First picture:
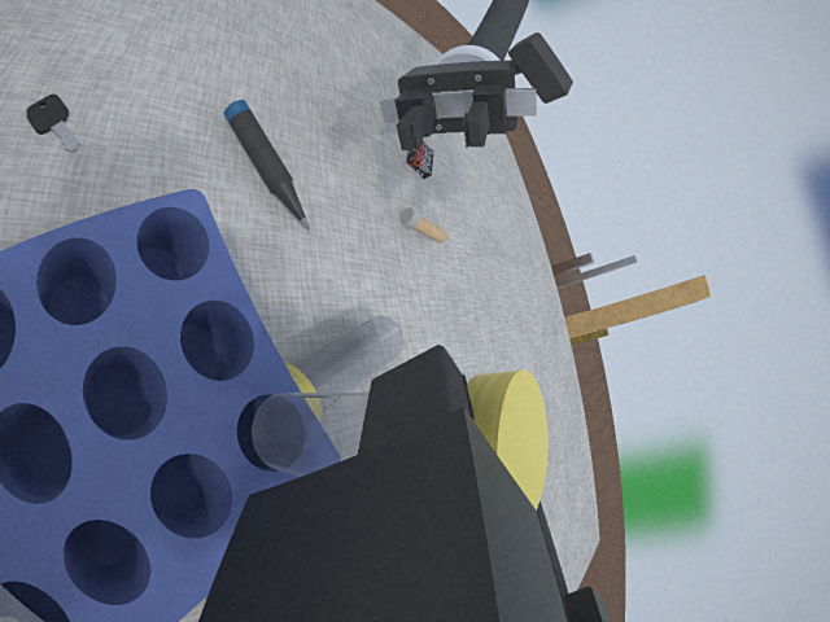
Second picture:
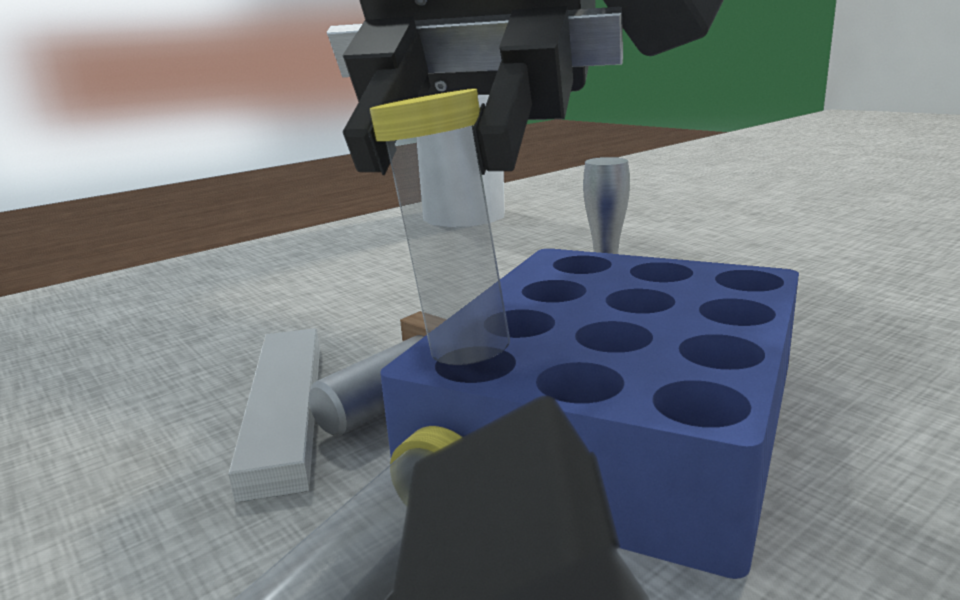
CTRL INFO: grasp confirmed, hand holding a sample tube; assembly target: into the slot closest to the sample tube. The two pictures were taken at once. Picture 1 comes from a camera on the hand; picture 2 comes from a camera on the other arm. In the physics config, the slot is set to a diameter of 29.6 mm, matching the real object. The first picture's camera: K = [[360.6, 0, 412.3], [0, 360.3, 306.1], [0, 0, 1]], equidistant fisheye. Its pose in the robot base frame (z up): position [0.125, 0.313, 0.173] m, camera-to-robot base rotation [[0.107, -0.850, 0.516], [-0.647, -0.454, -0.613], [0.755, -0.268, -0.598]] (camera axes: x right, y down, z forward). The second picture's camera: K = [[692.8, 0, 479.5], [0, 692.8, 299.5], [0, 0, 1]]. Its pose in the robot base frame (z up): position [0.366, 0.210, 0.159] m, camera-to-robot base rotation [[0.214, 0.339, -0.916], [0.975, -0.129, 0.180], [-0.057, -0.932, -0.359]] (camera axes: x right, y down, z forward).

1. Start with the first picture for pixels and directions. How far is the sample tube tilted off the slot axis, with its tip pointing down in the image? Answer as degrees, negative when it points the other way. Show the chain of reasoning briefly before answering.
Tip at [284, 431]
50 mm back along its center line: [390, 444]
If it were straight, that would be at [379, 429]
The difference has a component of 15.5 px down in the image
At about 3.71 px/mm, that's 15.5 / 3.71 = 4.2 mm
Its tail end leans asin(4.2 / 50) = 5° that way, so its tip points up in the image
Answer: -5

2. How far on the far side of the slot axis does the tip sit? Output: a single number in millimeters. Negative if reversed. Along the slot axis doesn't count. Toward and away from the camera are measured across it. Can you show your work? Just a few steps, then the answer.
The first picture: tip at [284, 431], slot at [272, 432]
The second picture: tip at [471, 348], slot at [475, 363]
Let g be the gap along the axis, d the offset away from the first picture's camera, and s the offset downward in the first picture
s ≈ -0.5 mm
In the first picture it looks 4.4 mm out along the axis: 0.46 g + 0.89 d = 4.4
In the second picture it looks 5.4 mm out along the axis: 0.9 g - 0.19 d + 0.4 s = 5.4
Solving: g = 6.6 mm, d = 1.6 mm
Answer: +1.6

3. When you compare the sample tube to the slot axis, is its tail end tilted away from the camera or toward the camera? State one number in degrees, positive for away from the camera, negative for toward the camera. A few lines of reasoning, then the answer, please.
If it were straight, the sample tube would be seen about 29° from end-on
It's seen about 34° from end-on
Its tail end leans 34 - 29 = 5° away from the camera, so its tip points toward the camera
Answer: +5
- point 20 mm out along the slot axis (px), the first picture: [300, 433]
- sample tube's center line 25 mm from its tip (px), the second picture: [458, 283]
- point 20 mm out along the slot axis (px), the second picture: [472, 312]
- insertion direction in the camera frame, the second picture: [0.06, 0.93, 0.36]
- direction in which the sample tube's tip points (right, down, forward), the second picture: [0.17, 0.93, 0.32]
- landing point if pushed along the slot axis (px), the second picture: [472, 365]
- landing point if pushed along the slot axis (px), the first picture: [276, 431]
